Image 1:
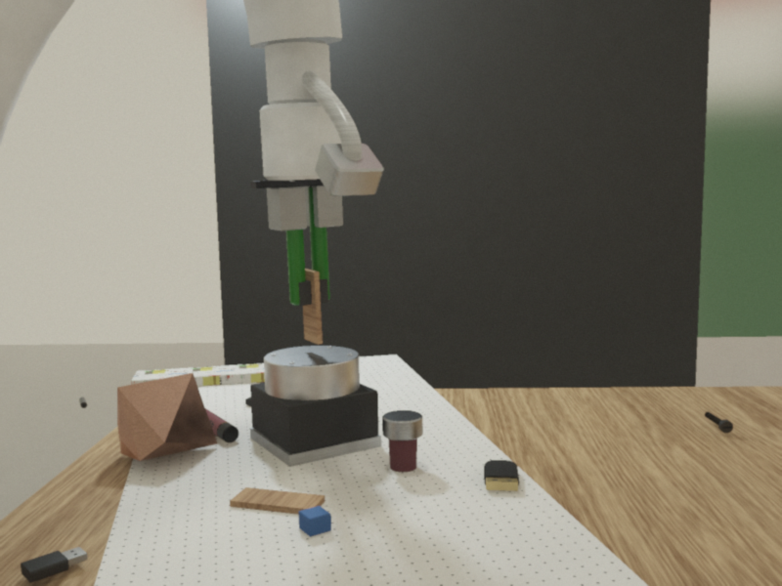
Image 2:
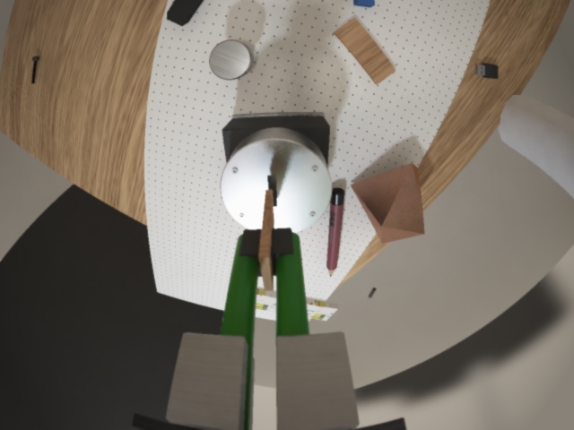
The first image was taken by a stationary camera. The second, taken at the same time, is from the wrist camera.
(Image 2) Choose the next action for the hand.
Move the held tile 4.1 mm to the near side. Then slide it straight in.
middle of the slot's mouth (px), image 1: (314, 355)
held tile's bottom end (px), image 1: (313, 341)
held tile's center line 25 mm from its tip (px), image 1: (311, 313)
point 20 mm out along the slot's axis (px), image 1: (313, 332)
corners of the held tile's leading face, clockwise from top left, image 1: (304, 339), (309, 338), (322, 343), (317, 344)
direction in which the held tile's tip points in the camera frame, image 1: [0.03, 0.98, 0.18]
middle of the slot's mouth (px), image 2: (272, 191)
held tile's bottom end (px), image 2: (270, 205)
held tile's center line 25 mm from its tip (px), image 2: (268, 227)
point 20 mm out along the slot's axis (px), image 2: (270, 207)
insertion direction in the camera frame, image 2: [0.00, -0.59, 0.81]
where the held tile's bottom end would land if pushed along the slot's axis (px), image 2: (271, 196)
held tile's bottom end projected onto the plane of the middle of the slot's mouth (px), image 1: (313, 354)
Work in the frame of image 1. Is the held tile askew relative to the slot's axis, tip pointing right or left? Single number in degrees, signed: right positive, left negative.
1
